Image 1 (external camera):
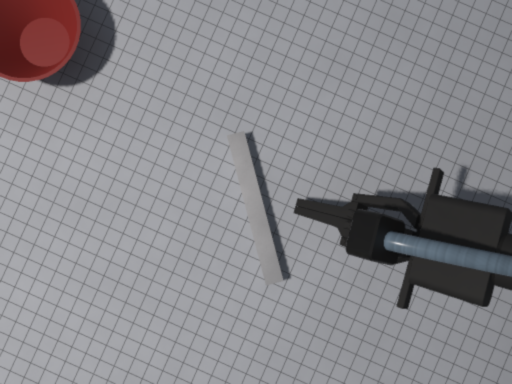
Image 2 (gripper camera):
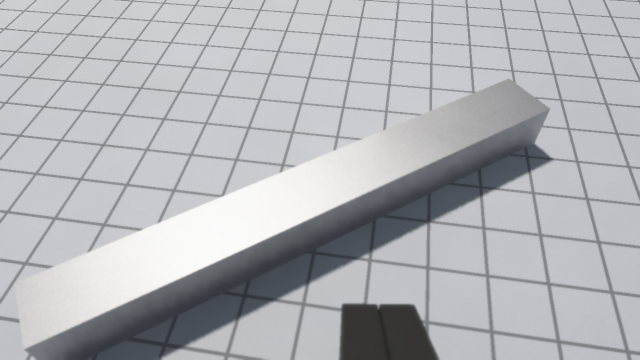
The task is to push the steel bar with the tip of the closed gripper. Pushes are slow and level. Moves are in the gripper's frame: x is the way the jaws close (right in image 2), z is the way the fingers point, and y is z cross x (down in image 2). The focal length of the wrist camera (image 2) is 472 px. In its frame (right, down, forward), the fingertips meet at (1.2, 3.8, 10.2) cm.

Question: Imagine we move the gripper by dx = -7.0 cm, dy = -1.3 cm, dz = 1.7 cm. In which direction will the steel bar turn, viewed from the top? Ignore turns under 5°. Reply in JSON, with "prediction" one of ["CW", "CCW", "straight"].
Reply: {"prediction": "CW"}

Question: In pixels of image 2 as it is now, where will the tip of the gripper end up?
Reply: (89, 265)

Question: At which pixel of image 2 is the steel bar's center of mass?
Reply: (321, 200)

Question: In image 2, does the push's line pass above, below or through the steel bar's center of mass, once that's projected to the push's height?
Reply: Below it

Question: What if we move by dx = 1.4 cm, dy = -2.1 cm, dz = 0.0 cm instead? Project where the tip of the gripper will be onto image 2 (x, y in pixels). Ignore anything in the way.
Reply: (447, 265)

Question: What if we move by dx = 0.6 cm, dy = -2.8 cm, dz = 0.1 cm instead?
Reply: (409, 229)
